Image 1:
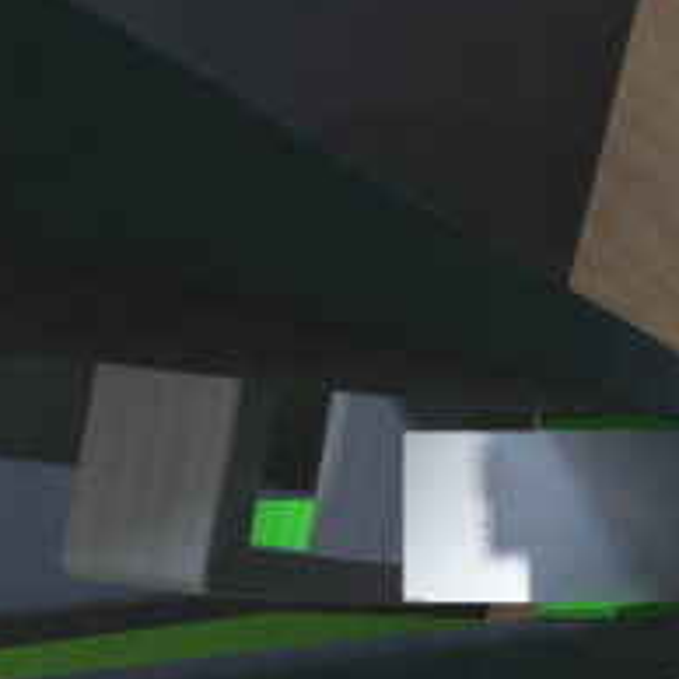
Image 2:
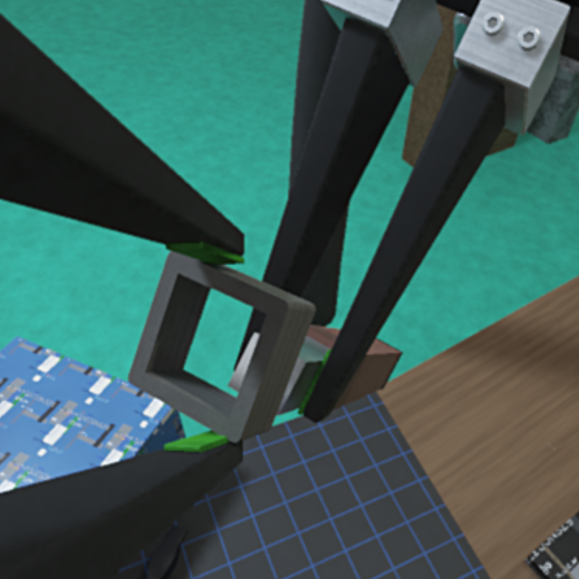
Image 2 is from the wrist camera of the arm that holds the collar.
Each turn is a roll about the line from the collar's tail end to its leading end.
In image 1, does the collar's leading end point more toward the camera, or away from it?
Toward
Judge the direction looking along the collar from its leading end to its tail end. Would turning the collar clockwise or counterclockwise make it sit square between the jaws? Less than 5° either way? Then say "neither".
Clockwise
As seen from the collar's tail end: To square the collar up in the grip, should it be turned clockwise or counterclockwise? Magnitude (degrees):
Counterclockwise, 23°
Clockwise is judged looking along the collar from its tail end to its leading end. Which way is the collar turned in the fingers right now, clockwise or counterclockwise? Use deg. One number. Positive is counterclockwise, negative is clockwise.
-23
